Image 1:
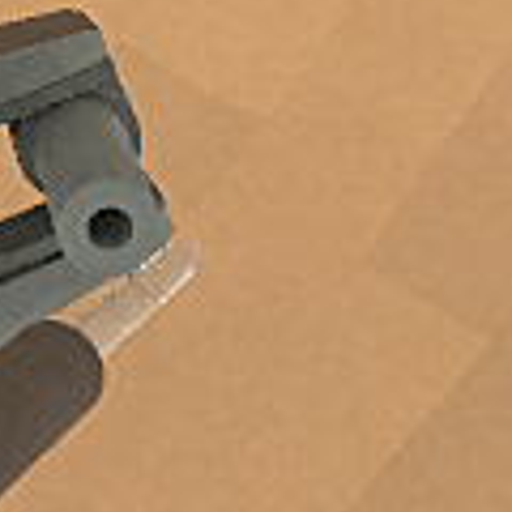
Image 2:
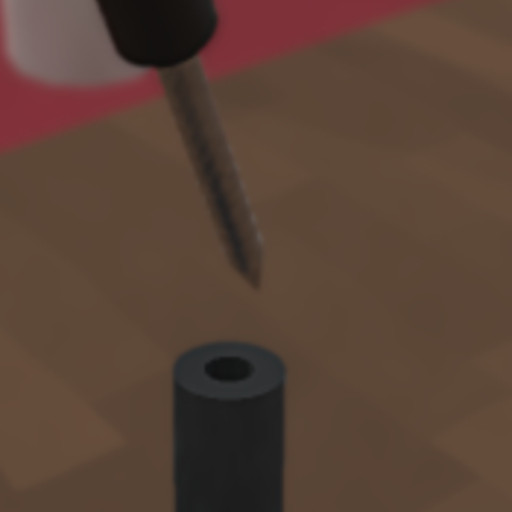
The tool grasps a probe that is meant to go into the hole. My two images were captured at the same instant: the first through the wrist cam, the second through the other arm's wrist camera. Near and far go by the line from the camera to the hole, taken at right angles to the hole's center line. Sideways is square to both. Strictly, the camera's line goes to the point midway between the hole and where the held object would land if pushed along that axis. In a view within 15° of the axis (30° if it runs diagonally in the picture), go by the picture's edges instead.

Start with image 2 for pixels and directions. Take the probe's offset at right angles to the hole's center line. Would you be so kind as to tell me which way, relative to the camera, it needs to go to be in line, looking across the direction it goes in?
Toward the camera
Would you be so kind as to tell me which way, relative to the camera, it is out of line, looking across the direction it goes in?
Away from the camera
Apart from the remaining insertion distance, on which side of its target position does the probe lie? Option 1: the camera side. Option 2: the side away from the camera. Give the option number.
2
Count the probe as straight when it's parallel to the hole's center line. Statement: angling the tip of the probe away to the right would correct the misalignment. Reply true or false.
false
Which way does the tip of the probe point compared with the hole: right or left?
Right
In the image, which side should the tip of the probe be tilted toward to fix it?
Left
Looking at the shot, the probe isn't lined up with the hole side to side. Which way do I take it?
Left
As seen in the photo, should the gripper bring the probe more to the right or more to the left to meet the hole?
It should bring it more to the left.
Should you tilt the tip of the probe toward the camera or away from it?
toward
